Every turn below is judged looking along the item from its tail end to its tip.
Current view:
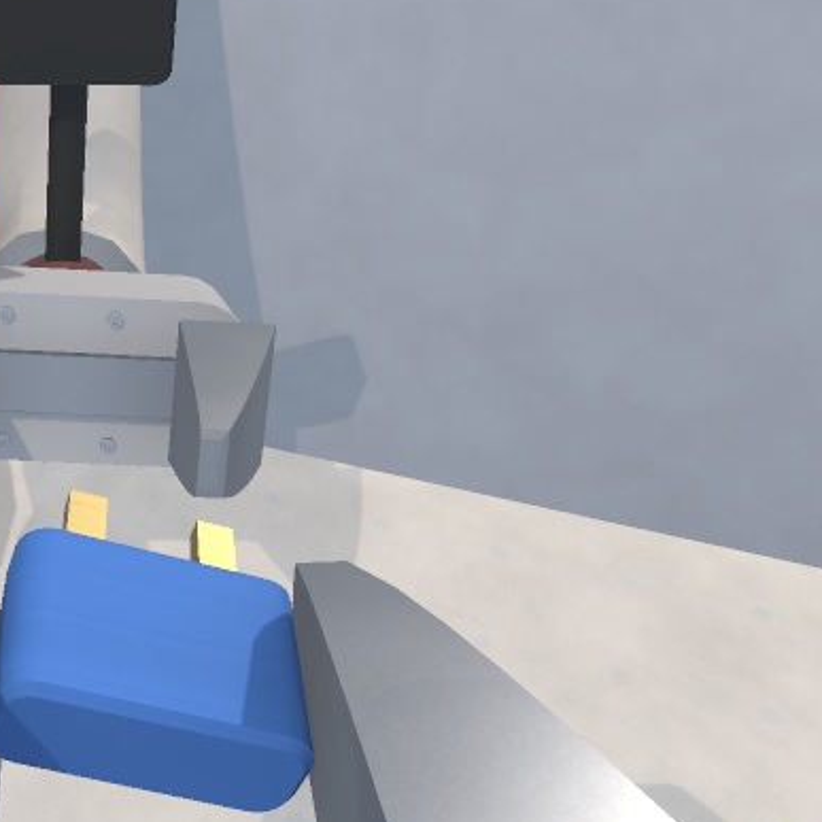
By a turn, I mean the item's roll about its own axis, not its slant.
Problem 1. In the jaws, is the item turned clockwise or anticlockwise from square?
clockwise

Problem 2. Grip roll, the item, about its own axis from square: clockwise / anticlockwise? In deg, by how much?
19° clockwise
